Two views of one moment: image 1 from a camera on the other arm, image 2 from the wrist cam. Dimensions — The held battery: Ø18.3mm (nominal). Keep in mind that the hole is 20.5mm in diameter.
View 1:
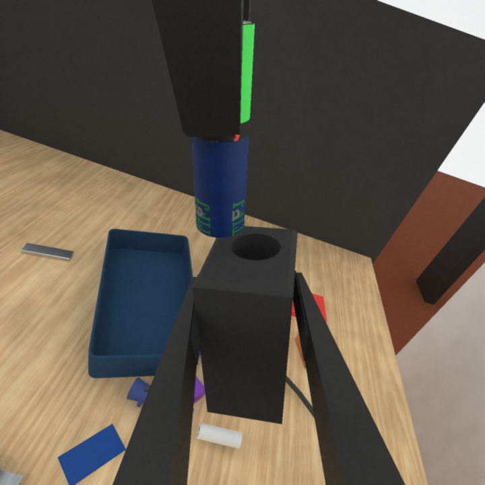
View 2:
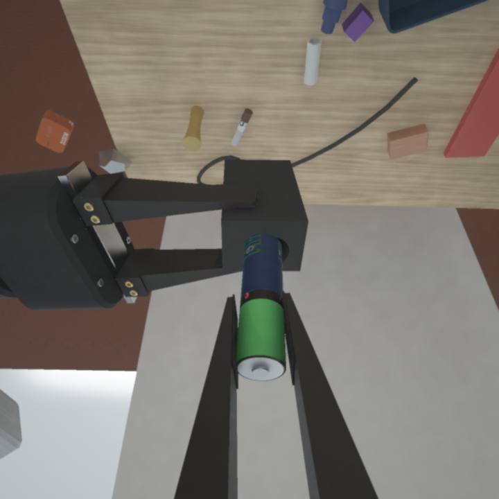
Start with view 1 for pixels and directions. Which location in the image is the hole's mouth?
(255, 246)
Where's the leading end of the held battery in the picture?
(220, 224)
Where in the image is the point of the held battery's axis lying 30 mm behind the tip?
(220, 148)
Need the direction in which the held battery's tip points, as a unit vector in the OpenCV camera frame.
[-0.04, 0.81, 0.59]
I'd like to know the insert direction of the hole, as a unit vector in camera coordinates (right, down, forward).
[0.01, 0.85, 0.52]
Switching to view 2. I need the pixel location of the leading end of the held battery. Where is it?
(263, 247)
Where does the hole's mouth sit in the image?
(270, 251)
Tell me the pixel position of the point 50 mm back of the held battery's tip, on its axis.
(261, 333)
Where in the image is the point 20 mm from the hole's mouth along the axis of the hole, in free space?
(273, 277)
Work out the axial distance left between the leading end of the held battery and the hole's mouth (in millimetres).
12 mm
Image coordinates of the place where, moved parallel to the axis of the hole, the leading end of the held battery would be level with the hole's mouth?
(261, 232)
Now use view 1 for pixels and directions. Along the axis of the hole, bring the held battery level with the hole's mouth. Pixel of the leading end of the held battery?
(221, 250)
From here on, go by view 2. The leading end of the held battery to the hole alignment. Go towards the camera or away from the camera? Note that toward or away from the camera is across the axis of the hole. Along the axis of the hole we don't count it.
away
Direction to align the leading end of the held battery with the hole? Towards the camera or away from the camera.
away
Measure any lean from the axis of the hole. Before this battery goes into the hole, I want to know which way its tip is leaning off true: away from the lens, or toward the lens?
Toward the lens
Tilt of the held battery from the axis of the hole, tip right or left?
right
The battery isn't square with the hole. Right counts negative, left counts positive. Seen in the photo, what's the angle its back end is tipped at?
5°
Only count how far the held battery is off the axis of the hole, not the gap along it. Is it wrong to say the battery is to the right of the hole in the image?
Yes
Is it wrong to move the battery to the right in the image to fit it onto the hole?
No
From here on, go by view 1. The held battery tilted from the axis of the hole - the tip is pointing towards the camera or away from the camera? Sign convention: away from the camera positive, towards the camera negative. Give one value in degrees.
+5
